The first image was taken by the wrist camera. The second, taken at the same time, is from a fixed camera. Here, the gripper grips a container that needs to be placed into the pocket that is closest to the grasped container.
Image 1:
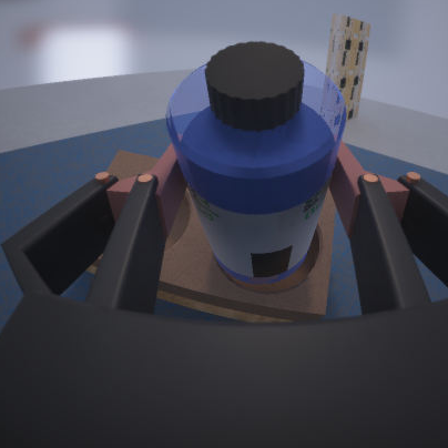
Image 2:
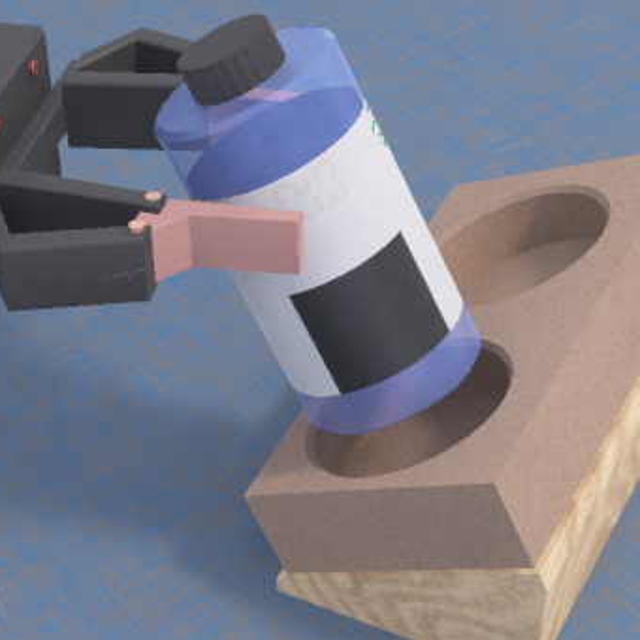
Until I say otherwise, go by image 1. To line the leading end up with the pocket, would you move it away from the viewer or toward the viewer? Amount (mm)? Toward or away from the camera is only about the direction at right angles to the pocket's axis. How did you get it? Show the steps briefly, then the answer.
Image 1: leading end at [260, 239], pocket at [267, 240]
Image 2: leading end at [395, 380], pocket at [407, 405]
Let g be the gap along the axis, d the offset away from image 1's camera, and s the offset to the right in image 1
s ≈ -4.5 mm
In image 1 it looks 0.8 mm out along the axis: 0.41 g + 0.91 d + 0.03 s = 0.8
In image 2 it looks 8.7 mm out along the axis: 0.87 g - 0.25 d - 0.43 s = 8.7
Solving: g = 7.1 mm, d = -2.2 mm
Answer: away, 2.2 mm
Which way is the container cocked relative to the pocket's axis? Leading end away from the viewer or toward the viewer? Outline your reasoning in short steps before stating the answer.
If it were straight, the container would be seen about 24° from end-on
It's seen about 23° from end-on
Its tail end leans 24 - 23 = 1° toward the viewer, so its leading end points away from the viewer
Answer: away
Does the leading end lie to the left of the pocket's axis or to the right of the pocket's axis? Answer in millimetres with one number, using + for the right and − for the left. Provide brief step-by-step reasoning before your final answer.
Leading end at [260, 239], pocket at [267, 240]
Gap along the axis ≈ 7.2 mm
Pushed straight in, it lands at [260, 243]
Its miss has a component of 7.3 px to the left
Scale that way ≈ 1.63 px/mm
Offset = 7.3 / 1.63 = 4.5 mm
Answer: -4.5
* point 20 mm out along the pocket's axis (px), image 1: [268, 226]
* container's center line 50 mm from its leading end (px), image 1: [258, 197]
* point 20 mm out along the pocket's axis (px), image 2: [381, 355]
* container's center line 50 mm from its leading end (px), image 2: [327, 248]
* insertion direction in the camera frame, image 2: [0.47, 0.74, 0.48]
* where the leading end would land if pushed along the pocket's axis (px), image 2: [404, 398]
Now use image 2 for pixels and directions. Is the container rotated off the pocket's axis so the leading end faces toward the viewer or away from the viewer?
toward
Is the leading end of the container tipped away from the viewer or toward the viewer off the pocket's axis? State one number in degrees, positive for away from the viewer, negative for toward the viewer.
-2
